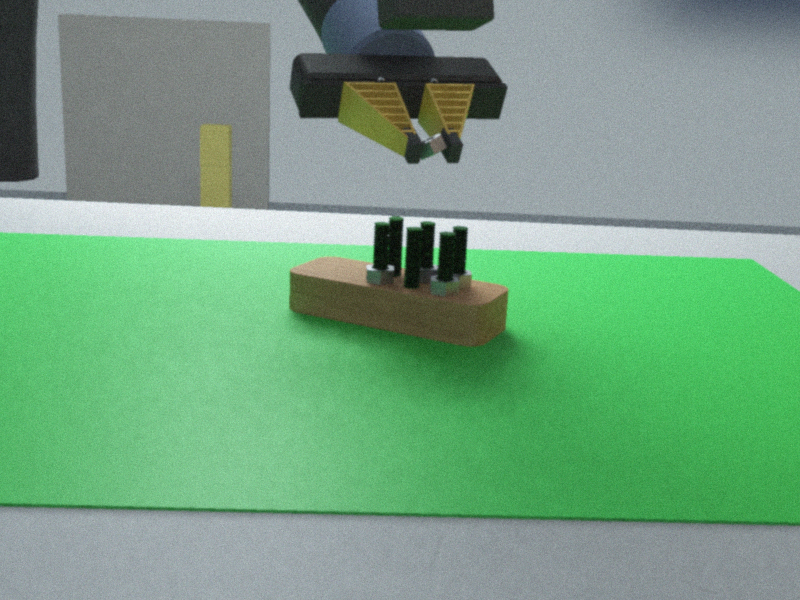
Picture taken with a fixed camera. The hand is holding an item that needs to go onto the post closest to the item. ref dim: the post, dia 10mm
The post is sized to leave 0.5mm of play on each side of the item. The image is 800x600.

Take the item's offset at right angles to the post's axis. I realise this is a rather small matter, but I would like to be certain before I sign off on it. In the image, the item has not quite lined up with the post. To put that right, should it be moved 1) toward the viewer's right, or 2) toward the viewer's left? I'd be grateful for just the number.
2
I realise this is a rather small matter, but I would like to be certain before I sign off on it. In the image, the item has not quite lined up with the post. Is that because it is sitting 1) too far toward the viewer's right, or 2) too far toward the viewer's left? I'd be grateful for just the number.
1
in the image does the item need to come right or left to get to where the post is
left
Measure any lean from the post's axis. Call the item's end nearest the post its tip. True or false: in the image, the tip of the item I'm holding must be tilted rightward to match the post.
False
